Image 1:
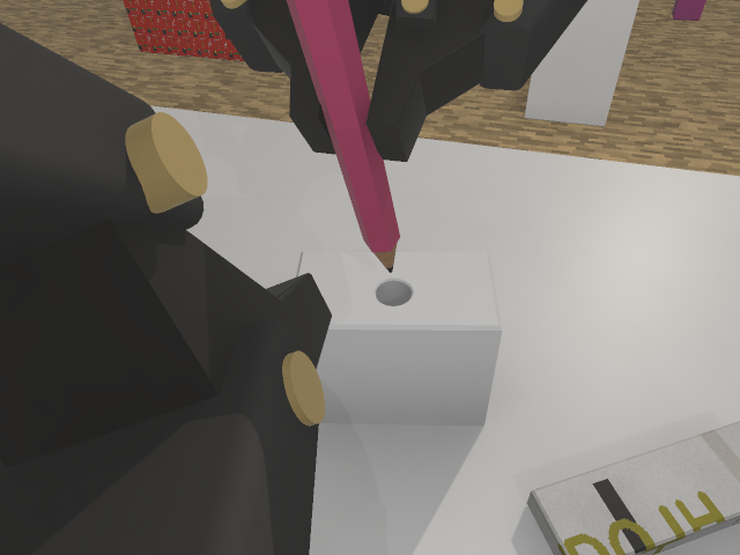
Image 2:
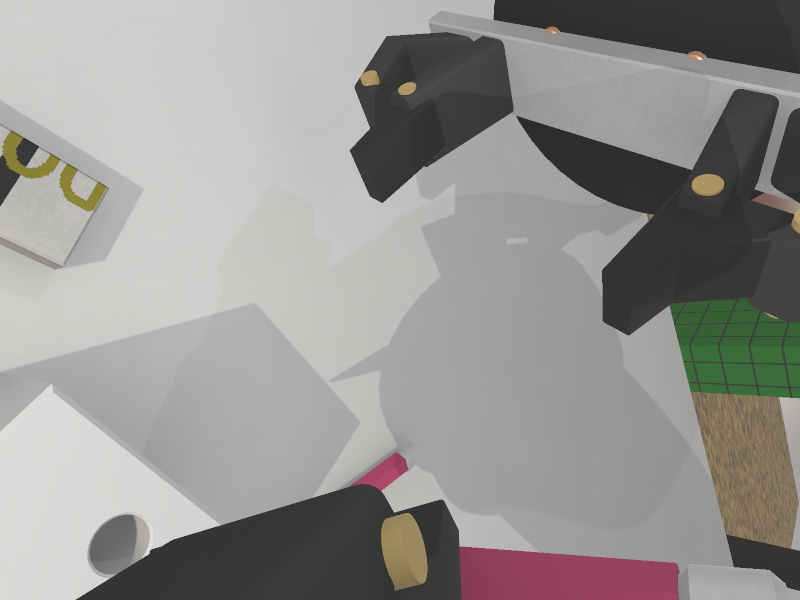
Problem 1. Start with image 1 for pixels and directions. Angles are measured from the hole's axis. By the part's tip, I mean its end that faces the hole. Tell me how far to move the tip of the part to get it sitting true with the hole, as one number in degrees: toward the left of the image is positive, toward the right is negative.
7°
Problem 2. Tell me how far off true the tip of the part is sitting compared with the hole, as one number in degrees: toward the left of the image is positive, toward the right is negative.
-7°
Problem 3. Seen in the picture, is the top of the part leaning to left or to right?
left
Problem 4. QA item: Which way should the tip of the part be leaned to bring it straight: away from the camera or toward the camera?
The tip should be leaned 15° toward the camera.
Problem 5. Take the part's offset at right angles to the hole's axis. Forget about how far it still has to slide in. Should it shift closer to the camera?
No
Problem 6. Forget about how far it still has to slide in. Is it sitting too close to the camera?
Yes
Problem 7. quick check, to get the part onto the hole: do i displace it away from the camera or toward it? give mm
away from the camera, 1.6 mm
